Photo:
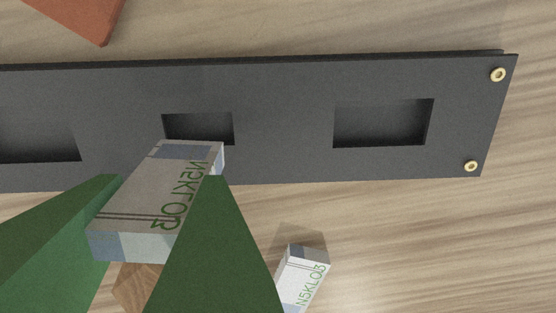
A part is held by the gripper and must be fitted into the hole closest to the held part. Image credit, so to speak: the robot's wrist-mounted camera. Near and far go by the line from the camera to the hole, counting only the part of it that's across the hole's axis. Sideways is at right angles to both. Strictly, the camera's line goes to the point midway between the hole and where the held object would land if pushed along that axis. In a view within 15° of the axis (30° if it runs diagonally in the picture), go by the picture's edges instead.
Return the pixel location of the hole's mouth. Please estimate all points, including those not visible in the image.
(198, 130)

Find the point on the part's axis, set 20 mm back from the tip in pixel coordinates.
(170, 190)

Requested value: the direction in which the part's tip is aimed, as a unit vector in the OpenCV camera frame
[0.04, -0.47, 0.88]

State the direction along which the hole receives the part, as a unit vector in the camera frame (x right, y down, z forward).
[-0.03, -0.47, 0.88]

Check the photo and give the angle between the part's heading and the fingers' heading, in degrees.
4

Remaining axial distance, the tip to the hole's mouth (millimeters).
11 mm

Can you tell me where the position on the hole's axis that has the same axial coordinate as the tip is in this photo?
(192, 144)

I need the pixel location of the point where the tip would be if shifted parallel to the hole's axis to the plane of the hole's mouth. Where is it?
(199, 137)

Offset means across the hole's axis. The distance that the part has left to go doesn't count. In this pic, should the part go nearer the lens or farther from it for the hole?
Nearer

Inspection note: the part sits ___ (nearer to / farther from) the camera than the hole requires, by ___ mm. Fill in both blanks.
Farther from, 2 mm

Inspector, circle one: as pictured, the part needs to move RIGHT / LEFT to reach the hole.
Left

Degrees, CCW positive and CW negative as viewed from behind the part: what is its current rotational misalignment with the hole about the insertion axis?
-3°

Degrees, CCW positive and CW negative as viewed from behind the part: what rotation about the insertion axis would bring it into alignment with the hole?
3°

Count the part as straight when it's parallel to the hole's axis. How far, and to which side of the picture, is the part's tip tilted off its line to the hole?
4° to the right

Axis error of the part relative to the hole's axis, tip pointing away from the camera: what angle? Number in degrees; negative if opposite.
-2

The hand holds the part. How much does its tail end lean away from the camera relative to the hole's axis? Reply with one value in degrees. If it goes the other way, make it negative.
2
